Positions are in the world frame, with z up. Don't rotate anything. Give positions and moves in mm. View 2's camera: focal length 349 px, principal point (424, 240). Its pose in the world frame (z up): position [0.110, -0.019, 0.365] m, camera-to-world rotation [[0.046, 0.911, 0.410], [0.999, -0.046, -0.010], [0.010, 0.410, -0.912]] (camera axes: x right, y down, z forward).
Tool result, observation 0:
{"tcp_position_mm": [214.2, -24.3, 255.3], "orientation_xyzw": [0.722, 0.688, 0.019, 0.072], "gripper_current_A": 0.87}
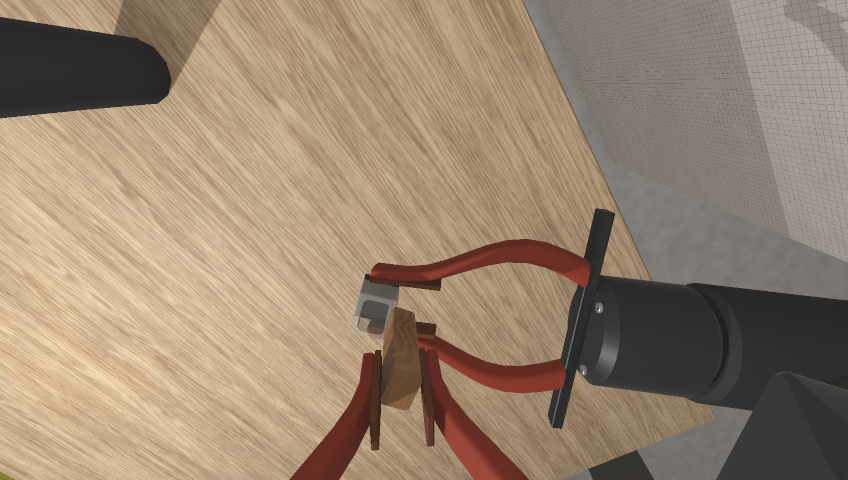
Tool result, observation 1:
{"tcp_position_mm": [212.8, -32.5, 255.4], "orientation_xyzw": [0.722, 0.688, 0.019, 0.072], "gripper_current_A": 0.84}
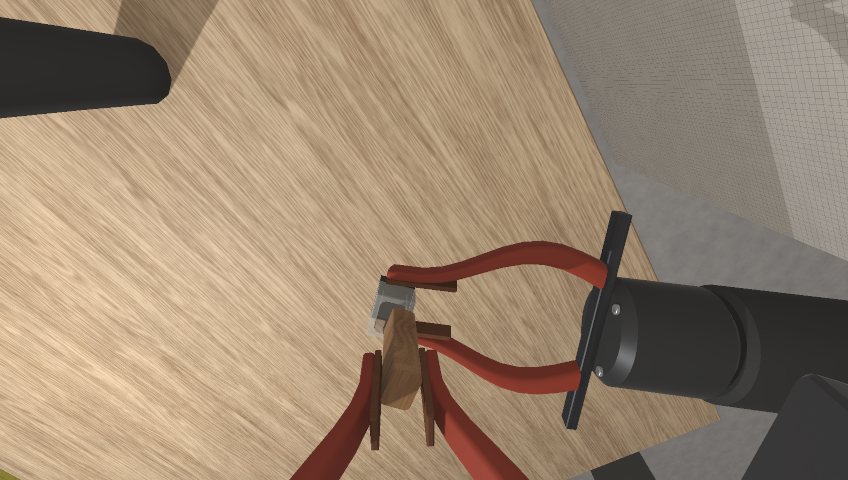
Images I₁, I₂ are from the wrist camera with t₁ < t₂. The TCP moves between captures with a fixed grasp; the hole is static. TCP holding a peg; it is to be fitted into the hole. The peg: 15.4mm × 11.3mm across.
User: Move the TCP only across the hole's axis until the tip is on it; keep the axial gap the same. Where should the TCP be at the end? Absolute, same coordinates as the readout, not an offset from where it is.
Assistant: [211.1, -36.7, 255.3]

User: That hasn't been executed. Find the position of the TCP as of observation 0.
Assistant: [214.2, -24.3, 255.3]

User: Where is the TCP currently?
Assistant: [212.8, -32.5, 255.4]

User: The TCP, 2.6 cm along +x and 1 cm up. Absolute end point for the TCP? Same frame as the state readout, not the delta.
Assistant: [238.8, -32.5, 265.4]
